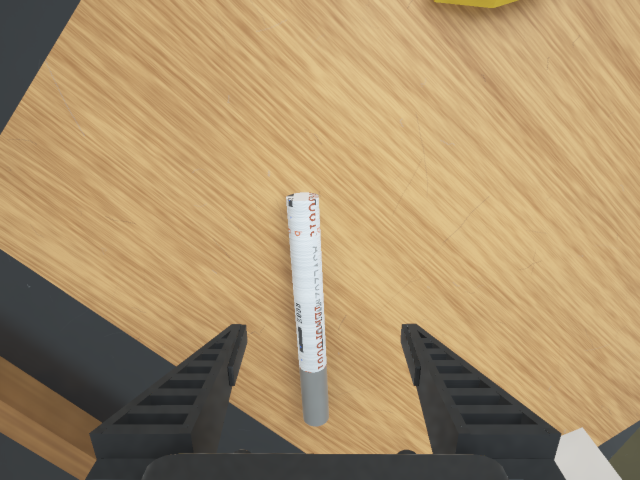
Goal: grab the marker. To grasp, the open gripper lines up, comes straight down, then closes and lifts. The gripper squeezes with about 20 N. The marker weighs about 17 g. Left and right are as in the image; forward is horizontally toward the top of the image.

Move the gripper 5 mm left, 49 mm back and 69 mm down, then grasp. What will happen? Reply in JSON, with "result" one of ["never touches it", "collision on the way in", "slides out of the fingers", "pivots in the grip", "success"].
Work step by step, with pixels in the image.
Open fingertips: [266, 334] and [363, 334]
Their height above the table: 8 mm
Way in: clear.
The fingers overlap it by 8 mm from their tips.
Width at the pads: 15 mm
Once gripped, the pads press on it about 5° from head-on.
Weight: about 17 g
Center of mass: [310, 319], 10 mm horizontally from the middle of where it's gripped
The pads can hold that.
Answer: {"result": "success"}

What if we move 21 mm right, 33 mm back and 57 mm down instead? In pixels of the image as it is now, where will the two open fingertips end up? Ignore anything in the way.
[310, 323] and [416, 323]

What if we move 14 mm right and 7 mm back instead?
[285, 348] and [436, 348]

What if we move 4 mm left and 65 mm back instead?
[247, 463] and [379, 463]

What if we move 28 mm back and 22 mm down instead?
[260, 358] and [386, 357]

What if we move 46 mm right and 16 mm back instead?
[372, 369] and [521, 369]

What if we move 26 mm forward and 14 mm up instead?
[233, 287] and [415, 286]

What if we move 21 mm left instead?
[189, 332] and [342, 332]

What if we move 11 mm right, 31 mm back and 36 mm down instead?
[289, 344] and [406, 344]
